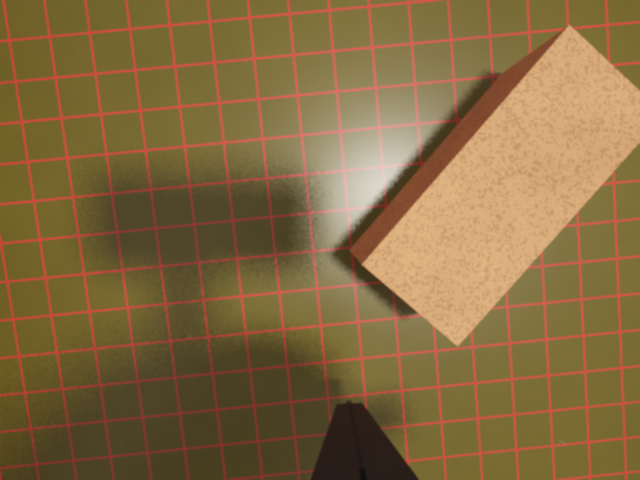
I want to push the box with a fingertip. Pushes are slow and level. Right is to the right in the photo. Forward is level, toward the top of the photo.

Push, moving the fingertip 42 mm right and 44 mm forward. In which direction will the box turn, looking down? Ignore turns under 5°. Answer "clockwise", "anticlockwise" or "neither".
anticlockwise

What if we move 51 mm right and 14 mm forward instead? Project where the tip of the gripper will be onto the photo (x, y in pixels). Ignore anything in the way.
(504, 370)
